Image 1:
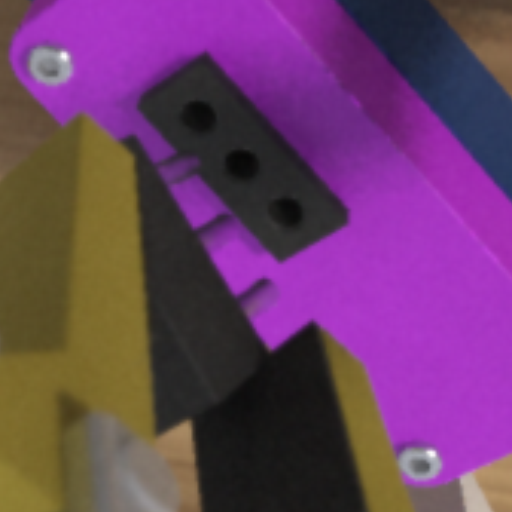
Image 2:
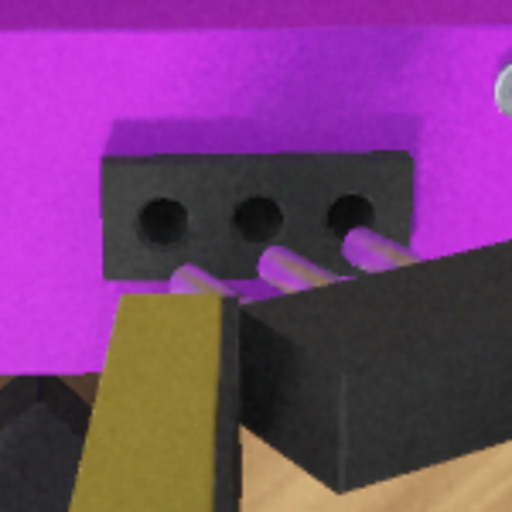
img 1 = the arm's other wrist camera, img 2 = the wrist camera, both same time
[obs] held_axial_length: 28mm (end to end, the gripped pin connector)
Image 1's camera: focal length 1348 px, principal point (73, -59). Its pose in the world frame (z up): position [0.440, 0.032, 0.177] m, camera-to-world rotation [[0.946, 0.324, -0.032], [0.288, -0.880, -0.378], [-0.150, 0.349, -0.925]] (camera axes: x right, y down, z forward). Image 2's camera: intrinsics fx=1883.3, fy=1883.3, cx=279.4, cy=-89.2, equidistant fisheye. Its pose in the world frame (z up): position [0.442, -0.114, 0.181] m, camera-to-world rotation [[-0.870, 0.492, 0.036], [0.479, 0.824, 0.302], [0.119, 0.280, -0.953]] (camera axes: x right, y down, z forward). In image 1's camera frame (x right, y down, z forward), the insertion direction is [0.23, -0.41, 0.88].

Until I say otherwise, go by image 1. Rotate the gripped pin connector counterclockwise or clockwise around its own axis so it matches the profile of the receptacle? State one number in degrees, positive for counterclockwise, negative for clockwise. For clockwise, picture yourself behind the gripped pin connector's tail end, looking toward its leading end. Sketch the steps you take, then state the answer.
Across its leading end, its midline runs from (180, 153) to (273, 303)
Matched to the receptacle, that would run from (181, 152) to (272, 304)
So it's rolled about 1° counterclockwise
Final answer: -1
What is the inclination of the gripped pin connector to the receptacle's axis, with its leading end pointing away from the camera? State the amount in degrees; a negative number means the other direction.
17
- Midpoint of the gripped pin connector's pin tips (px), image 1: (226, 227)
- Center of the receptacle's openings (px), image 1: (241, 166)
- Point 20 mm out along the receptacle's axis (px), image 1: (218, 274)
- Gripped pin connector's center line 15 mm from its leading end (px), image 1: (167, 263)
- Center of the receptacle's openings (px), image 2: (259, 221)
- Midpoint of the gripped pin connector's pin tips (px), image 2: (275, 263)
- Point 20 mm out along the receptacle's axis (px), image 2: (289, 309)
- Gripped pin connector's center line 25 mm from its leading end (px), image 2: (469, 376)
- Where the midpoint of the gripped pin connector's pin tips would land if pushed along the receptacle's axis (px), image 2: (258, 216)
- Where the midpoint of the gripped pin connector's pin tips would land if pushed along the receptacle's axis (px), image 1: (239, 168)
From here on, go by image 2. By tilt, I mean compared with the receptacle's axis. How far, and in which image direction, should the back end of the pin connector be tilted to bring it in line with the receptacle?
24° to the left
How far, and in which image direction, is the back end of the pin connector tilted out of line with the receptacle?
24° to the right
